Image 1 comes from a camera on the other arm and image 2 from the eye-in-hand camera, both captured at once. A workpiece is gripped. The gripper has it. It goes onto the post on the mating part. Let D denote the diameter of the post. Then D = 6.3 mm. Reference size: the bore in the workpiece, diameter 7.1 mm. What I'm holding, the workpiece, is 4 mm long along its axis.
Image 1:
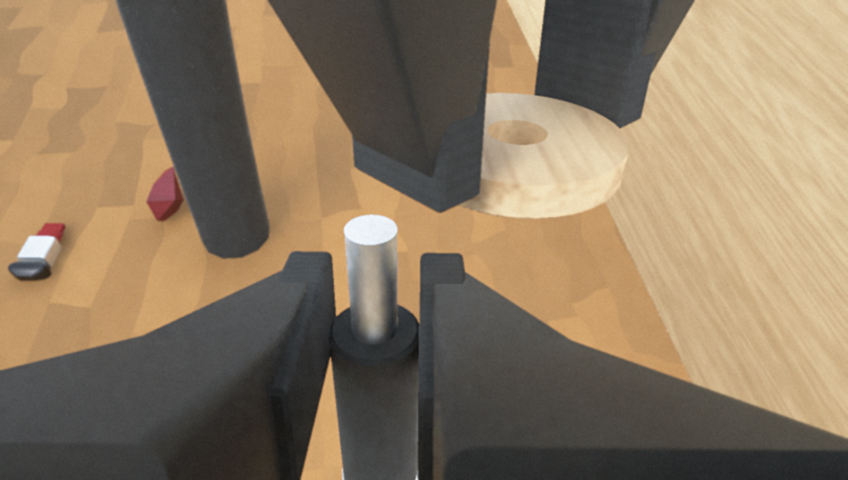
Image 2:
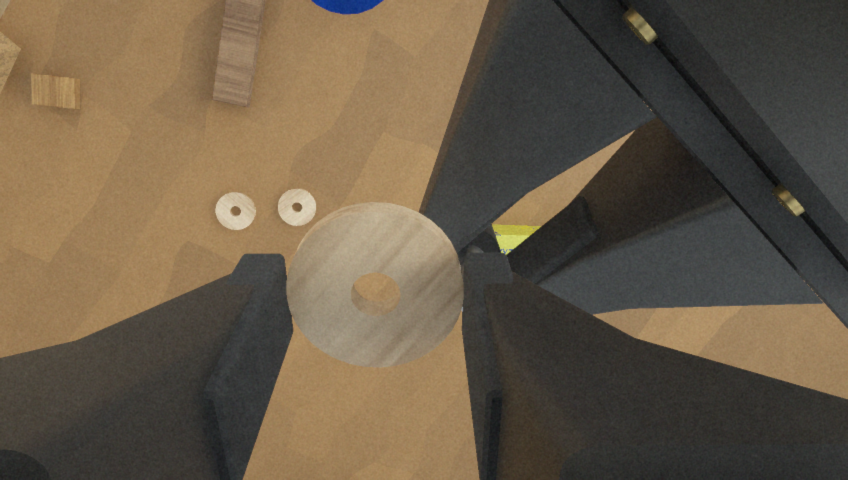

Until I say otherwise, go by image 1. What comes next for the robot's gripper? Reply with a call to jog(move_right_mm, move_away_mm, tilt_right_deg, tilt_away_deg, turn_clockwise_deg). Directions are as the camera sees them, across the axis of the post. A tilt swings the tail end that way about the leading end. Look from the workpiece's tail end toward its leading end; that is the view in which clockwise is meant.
jog(-16.9, -6.2, 0, 0, 0)
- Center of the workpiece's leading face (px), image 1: (513, 163)
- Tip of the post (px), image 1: (370, 229)
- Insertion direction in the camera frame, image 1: [-0.02, 0.82, 0.58]
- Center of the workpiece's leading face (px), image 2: (377, 280)
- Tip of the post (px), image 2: (478, 302)
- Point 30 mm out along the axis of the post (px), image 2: (507, 432)
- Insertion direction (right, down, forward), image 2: [-0.02, -0.40, 0.91]
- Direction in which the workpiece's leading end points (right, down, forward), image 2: [-0.02, -0.40, 0.91]
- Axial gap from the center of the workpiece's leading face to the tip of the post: 0.006 m
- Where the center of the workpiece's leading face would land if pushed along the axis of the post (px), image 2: (379, 261)
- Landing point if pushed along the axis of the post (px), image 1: (507, 208)

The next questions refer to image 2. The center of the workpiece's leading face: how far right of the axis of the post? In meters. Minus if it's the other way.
-0.016

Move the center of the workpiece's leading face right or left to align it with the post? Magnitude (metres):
Right, 0.016 m
